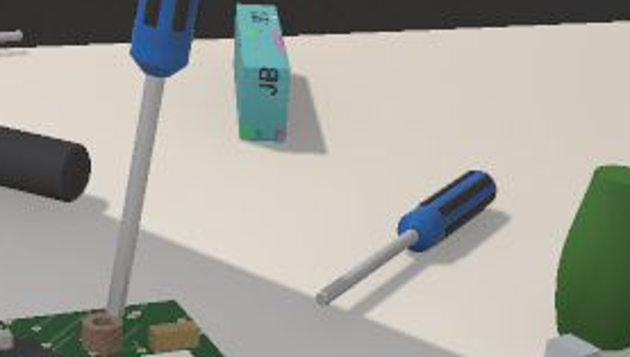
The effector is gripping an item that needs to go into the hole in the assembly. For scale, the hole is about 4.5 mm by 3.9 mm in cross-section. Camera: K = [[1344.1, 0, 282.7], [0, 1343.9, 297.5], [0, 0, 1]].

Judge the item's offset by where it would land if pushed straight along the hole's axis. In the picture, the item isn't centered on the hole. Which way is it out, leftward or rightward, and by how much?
Rightward, 2.4 mm
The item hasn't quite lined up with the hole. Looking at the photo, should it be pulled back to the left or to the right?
It should be pulled back to the left.
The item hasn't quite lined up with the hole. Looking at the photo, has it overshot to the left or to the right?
It has overshot to the right.
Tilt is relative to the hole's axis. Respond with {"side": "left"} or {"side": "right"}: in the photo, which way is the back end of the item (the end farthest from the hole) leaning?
{"side": "right"}
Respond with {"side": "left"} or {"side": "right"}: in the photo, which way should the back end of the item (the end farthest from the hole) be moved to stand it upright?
{"side": "left"}
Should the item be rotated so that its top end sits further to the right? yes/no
no
